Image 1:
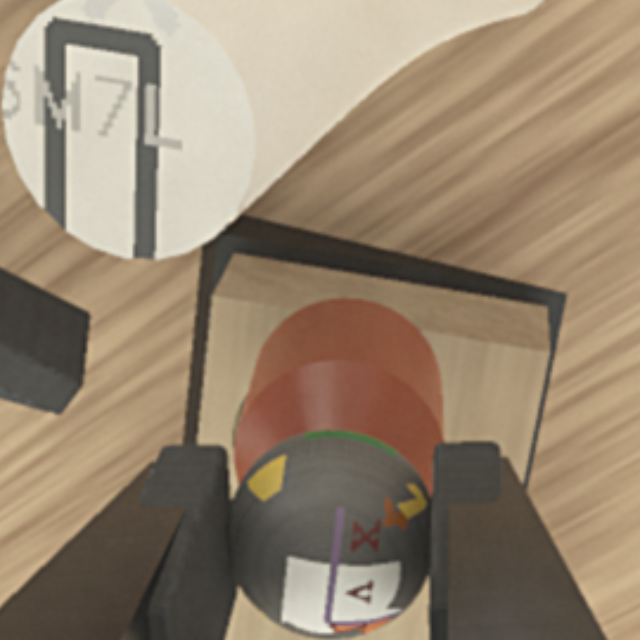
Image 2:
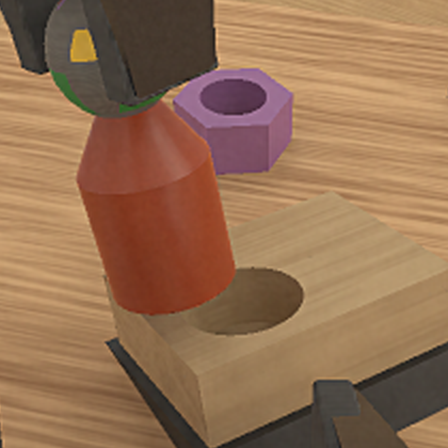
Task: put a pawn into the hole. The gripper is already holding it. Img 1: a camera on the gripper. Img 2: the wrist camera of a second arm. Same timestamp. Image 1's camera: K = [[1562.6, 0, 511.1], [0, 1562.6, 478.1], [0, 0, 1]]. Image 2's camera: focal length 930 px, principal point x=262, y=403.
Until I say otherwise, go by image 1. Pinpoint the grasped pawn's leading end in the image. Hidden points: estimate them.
x=348, y=387
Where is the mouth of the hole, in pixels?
x=323, y=444
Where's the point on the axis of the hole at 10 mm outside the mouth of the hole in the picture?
x=316, y=472
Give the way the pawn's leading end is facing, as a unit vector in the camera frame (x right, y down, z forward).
[-0.06, -0.40, 0.92]
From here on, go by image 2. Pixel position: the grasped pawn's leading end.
x=174, y=281
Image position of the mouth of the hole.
x=241, y=299
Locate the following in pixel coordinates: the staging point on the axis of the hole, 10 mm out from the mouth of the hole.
x=236, y=261
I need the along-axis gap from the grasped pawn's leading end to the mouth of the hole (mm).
9.1 mm
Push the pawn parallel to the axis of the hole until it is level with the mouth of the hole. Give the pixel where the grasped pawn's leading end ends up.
x=181, y=316
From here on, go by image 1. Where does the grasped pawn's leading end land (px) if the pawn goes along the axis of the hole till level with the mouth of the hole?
x=353, y=364
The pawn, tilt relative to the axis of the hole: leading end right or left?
left
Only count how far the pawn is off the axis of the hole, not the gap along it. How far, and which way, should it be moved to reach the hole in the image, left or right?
1.5 mm left
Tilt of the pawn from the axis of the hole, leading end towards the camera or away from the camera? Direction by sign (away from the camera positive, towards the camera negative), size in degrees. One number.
3
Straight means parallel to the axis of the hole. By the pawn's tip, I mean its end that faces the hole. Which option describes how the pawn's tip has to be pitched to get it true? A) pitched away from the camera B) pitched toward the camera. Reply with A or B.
B
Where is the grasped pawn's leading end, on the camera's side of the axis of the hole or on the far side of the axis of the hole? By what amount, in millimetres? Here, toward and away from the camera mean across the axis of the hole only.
camera's side, 14.3 mm
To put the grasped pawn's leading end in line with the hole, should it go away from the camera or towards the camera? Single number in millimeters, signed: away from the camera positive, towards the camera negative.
14.3
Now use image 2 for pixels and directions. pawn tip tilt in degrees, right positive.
4
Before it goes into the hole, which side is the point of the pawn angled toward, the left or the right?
It's angled toward the right.
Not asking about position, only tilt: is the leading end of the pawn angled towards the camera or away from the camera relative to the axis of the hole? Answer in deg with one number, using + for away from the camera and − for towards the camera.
-1
